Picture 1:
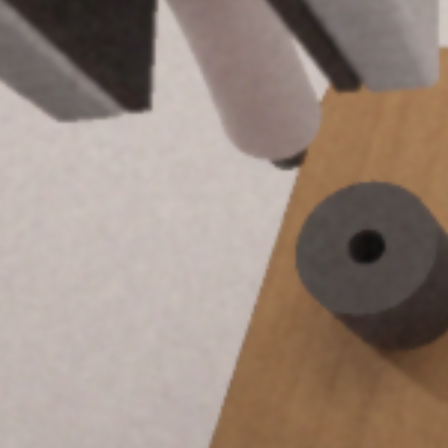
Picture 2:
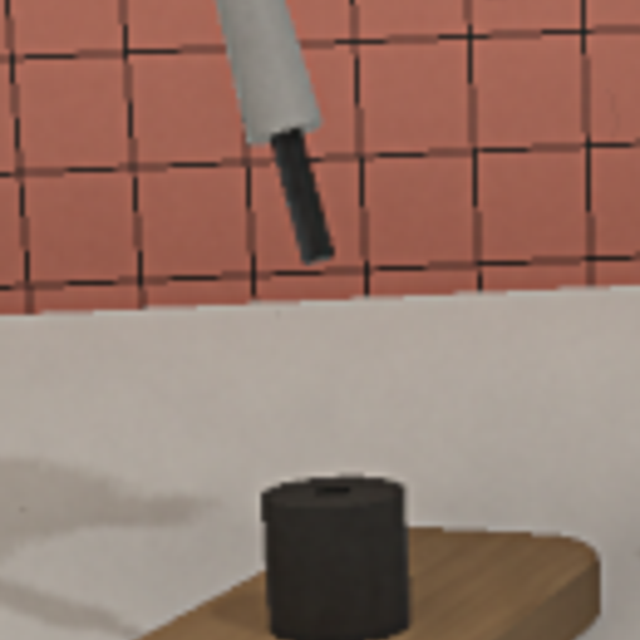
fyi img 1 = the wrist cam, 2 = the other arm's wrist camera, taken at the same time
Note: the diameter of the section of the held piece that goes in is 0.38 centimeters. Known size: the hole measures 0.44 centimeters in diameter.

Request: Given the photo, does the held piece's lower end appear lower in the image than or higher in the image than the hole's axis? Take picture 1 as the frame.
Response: higher

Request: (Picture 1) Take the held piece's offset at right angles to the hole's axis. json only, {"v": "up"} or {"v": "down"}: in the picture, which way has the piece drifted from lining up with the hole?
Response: {"v": "up"}

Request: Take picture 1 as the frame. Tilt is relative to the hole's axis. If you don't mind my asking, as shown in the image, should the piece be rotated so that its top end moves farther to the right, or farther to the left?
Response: Its top end should move 15° farther to the left.

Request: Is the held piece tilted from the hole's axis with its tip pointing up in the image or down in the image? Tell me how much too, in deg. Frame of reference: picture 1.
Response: up, 8°

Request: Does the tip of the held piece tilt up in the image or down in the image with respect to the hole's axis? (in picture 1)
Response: up
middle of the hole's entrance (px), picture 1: (366, 246)
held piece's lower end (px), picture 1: (287, 152)
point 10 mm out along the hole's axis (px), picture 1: (338, 217)
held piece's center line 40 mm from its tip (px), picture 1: (235, 28)
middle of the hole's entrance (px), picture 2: (333, 491)
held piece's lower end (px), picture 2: (319, 261)
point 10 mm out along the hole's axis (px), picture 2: (328, 404)
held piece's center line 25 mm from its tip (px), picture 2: (261, 44)
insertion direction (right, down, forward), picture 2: [0.05, 0.99, 0.16]
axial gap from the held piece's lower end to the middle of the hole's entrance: 26.3 mm
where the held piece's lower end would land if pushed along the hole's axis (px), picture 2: (331, 493)
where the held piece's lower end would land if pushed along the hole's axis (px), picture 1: (366, 238)

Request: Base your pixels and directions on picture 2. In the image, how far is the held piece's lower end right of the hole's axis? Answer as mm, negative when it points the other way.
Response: -0.2
